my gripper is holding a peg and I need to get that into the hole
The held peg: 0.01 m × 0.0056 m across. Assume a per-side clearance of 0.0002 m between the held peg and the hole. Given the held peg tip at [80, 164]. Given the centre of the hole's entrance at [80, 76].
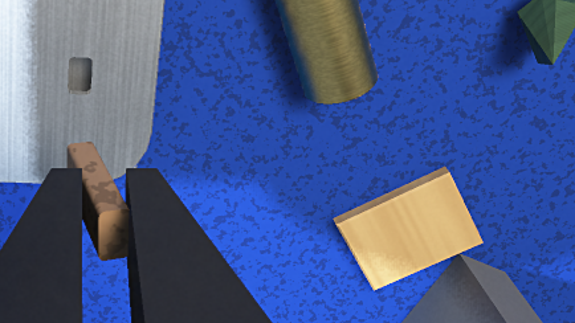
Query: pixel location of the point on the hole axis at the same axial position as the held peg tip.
[79, 174]

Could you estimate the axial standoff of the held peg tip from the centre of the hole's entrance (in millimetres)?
46.2

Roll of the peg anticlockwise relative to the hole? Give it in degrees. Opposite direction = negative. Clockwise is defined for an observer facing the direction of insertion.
3

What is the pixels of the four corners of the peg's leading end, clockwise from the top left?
[66, 144], [94, 141], [94, 184], [67, 188]

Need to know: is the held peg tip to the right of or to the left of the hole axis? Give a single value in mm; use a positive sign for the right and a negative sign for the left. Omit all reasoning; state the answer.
0.2

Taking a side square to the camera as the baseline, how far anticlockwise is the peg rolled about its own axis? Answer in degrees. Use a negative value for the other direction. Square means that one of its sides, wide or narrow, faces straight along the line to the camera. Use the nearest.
-22

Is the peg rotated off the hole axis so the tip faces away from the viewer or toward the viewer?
away

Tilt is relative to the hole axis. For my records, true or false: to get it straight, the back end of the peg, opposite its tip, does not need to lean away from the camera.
False

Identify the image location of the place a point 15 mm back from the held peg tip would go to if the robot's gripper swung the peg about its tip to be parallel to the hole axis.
[80, 208]

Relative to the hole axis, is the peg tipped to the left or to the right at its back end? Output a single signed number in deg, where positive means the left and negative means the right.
-13

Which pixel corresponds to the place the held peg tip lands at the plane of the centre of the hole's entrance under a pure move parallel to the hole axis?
[80, 68]

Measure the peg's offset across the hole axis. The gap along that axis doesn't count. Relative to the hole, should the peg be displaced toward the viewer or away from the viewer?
Away from the viewer

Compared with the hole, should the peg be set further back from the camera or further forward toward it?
Further back
